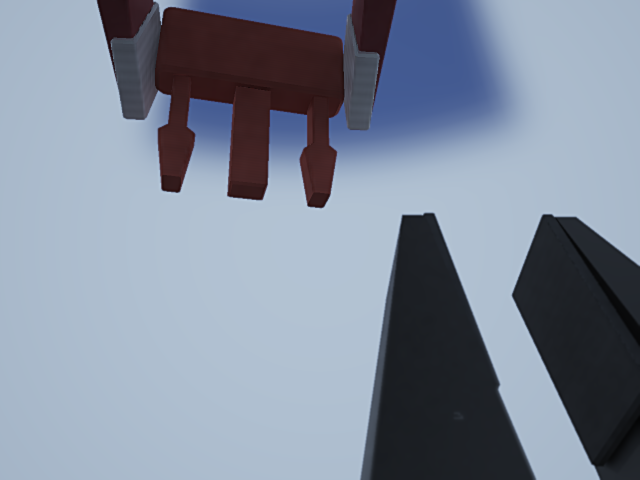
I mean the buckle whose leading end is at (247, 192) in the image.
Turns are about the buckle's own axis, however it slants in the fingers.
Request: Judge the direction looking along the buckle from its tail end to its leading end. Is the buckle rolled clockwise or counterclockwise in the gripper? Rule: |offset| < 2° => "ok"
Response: Counterclockwise
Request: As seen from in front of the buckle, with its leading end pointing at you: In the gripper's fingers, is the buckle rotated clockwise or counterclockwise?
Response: Clockwise
